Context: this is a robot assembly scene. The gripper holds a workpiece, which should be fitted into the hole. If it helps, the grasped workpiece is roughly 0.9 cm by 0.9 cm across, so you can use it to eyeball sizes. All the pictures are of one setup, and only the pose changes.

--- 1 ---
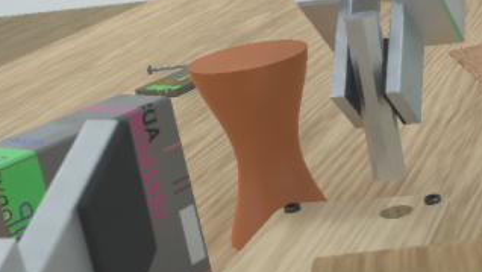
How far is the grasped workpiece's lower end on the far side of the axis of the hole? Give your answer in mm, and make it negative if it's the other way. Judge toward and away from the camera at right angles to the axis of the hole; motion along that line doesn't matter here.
0

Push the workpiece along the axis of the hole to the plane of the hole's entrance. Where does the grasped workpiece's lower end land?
(396, 212)

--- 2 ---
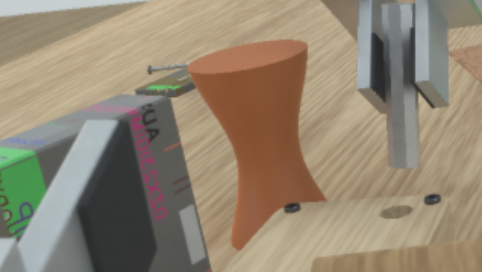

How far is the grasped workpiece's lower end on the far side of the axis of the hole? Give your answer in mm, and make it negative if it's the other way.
7

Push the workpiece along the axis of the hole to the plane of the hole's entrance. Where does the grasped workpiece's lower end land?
(410, 200)
